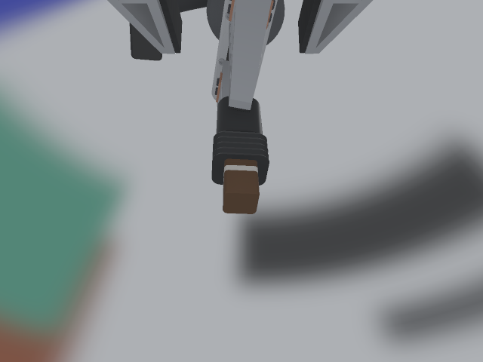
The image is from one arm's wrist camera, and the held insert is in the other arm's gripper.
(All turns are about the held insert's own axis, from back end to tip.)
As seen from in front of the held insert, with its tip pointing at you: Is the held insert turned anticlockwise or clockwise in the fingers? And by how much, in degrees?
Anticlockwise, 6°

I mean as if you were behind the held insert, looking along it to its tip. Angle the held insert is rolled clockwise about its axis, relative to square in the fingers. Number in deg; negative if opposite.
6

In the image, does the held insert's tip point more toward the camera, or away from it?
Toward

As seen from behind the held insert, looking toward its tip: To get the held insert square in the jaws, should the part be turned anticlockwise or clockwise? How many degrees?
Anticlockwise, 6°

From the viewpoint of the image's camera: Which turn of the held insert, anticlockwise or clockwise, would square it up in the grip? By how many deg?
Clockwise, 6°
